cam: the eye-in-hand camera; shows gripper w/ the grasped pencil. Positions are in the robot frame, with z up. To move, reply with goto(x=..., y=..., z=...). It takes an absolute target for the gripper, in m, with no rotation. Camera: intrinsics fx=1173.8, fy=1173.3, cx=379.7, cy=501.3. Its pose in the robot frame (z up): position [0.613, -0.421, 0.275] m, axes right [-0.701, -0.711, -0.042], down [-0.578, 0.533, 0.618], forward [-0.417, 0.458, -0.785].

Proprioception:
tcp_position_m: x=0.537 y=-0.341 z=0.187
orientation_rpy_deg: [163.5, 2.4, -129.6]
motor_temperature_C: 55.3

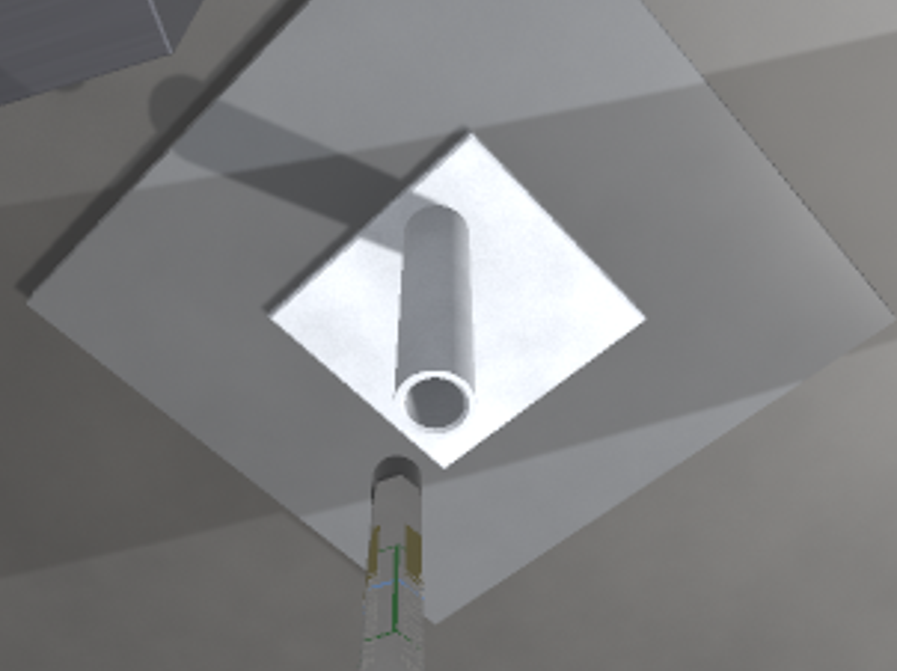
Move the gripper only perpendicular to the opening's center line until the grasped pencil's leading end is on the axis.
goto(x=0.532, y=-0.346, z=0.187)

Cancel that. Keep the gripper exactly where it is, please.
goto(x=0.537, y=-0.341, z=0.187)
